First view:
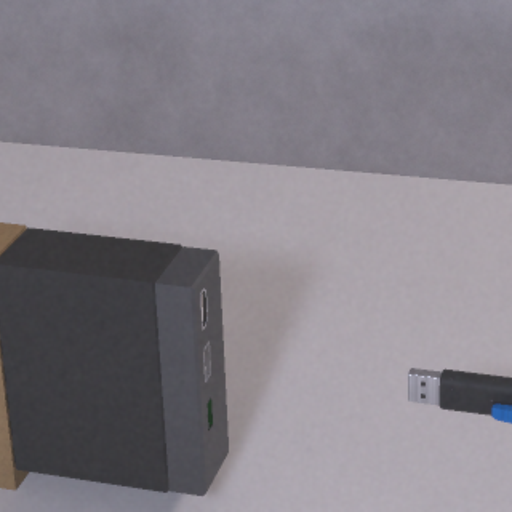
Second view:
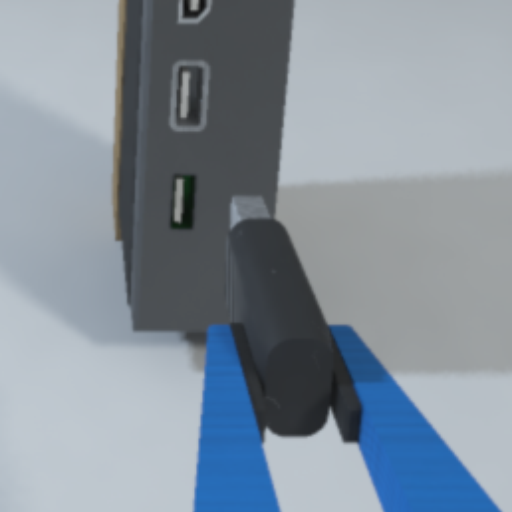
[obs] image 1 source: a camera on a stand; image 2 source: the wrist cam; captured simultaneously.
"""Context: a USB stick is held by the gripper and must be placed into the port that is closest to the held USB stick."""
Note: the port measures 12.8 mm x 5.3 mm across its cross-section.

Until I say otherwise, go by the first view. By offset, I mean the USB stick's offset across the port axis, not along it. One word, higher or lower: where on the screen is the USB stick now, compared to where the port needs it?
higher
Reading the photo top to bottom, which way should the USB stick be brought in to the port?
Toward the bottom
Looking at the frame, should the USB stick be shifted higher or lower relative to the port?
Lower
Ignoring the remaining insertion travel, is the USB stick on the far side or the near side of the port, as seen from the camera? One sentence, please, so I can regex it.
It is on the far side.
